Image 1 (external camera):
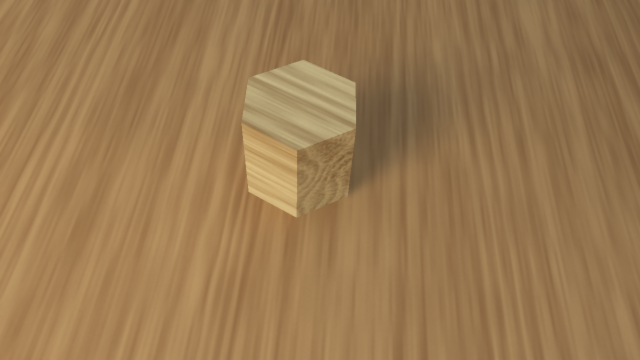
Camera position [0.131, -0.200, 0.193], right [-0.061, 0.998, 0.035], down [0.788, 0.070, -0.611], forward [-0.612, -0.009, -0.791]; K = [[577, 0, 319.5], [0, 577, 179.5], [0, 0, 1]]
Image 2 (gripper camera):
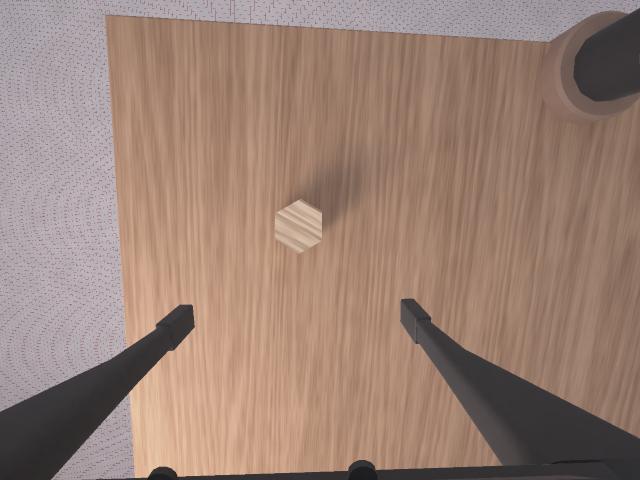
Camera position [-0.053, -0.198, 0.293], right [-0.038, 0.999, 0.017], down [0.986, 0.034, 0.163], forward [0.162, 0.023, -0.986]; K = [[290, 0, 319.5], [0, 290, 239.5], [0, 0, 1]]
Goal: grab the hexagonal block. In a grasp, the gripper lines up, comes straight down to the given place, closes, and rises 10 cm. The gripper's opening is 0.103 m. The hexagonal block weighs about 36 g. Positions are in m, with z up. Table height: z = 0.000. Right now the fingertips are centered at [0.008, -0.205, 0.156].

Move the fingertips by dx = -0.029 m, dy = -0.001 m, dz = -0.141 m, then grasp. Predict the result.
It's held firmly, and lifts cleanly.
